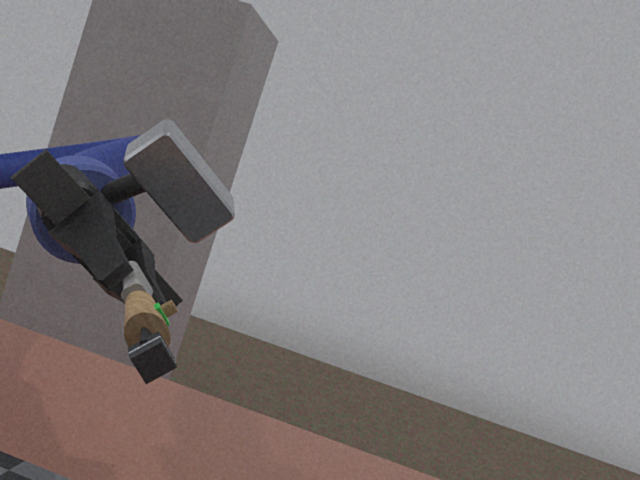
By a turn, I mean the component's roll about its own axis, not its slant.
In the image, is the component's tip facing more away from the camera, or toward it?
Toward
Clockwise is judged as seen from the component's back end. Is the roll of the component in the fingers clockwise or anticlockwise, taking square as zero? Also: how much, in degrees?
11° anticlockwise
